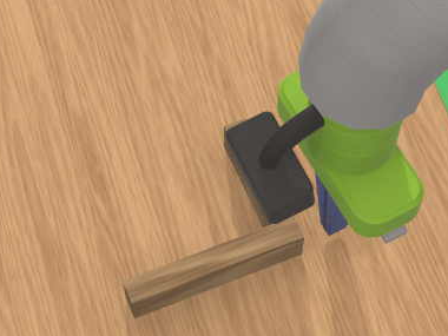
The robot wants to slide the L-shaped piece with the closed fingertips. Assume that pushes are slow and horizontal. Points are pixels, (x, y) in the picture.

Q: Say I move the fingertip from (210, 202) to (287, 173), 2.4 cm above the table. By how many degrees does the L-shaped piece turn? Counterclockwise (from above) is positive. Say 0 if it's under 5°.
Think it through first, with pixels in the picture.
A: In the picture, it goes mostly right.
The center of mass is at (232, 231). Projected to the push's height, it's at (232, 225).
The push's line passes above the center of mass.
Pushing right, above the center of mass, turns it clockwise.
Answer: -11
